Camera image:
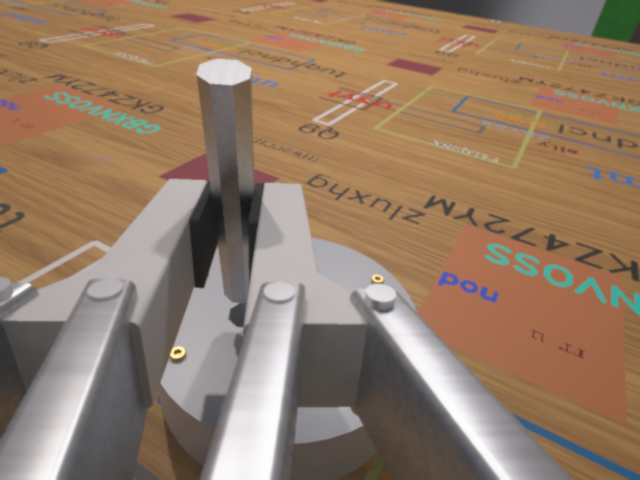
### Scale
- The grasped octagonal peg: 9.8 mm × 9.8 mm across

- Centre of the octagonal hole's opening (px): (246, 314)
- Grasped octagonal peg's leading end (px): (240, 289)
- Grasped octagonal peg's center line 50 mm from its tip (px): (231, 160)
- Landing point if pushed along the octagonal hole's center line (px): (242, 318)
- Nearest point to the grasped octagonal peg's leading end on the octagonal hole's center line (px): (245, 285)
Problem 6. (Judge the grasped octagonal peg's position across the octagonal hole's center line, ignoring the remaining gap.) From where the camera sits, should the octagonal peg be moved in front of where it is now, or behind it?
behind
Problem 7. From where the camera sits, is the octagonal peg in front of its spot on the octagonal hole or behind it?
in front
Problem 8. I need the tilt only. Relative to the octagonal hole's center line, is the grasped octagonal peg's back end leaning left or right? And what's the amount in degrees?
Left, 1 degree
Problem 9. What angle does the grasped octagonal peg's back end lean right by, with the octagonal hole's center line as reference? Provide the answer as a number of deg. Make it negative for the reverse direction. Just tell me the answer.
-1
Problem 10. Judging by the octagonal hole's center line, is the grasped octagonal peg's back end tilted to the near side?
Yes
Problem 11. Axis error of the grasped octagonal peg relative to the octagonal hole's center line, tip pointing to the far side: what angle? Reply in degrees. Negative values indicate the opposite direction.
11
